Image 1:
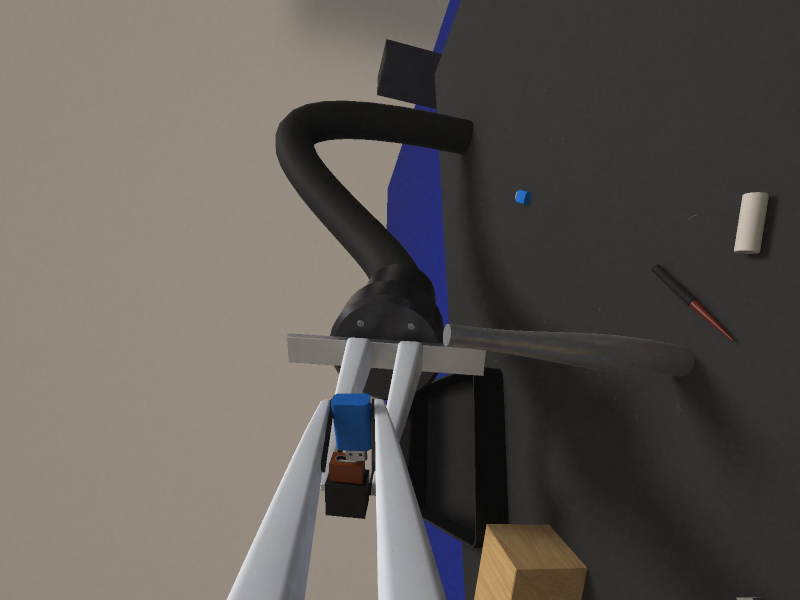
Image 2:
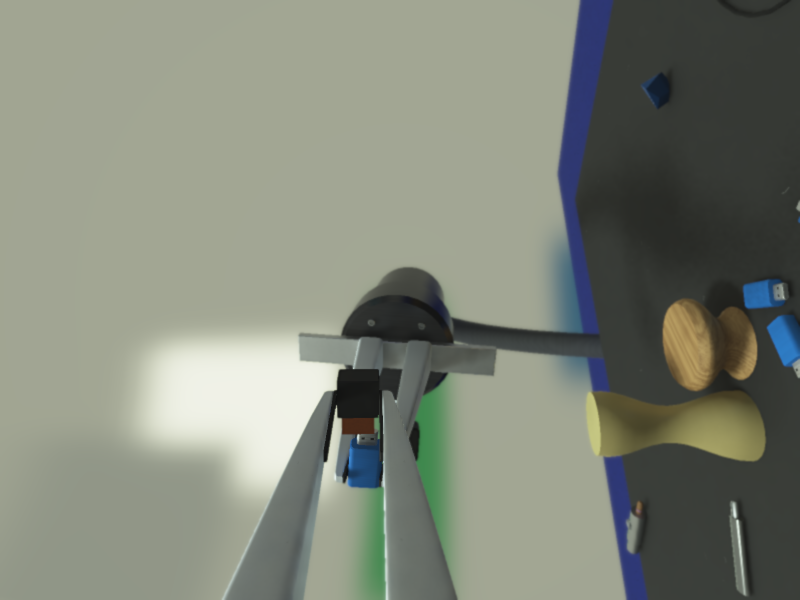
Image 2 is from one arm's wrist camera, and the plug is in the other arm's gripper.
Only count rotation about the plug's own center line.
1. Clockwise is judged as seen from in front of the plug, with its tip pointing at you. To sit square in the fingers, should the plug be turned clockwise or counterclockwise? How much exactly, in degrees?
8 degrees clockwise
